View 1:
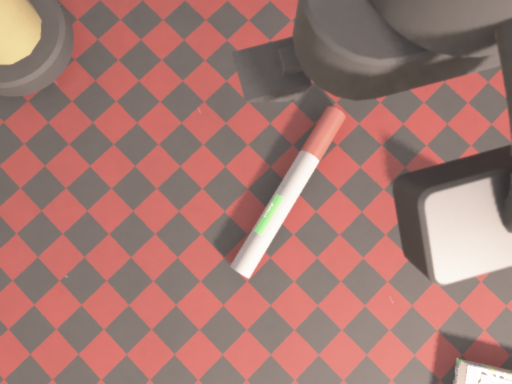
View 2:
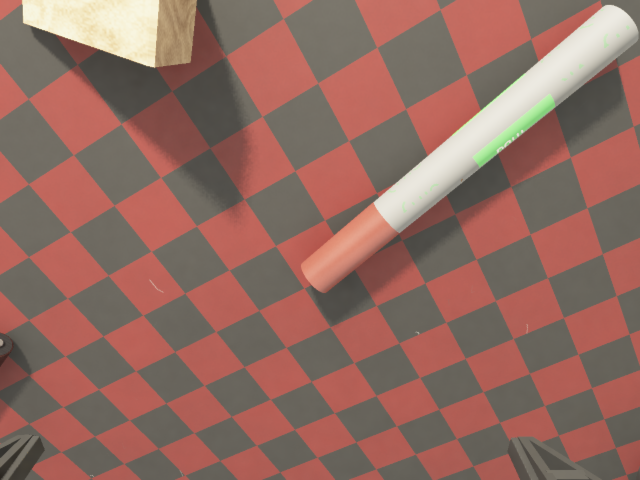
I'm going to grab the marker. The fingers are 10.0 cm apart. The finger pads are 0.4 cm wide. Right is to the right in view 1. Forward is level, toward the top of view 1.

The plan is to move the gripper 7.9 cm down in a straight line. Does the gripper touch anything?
No.
